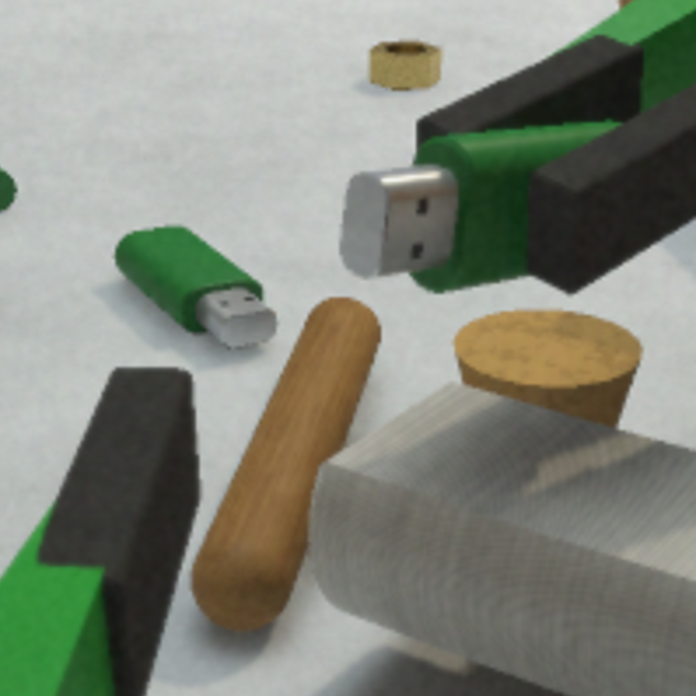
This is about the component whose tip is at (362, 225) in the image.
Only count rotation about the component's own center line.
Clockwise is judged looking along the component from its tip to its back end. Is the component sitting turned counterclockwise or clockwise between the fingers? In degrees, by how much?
counterclockwise, 7.0 degrees
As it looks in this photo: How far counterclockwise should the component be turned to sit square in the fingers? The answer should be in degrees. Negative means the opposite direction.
-7.0
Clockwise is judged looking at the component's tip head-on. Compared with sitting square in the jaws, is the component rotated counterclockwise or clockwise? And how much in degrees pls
counterclockwise, 7.0 degrees
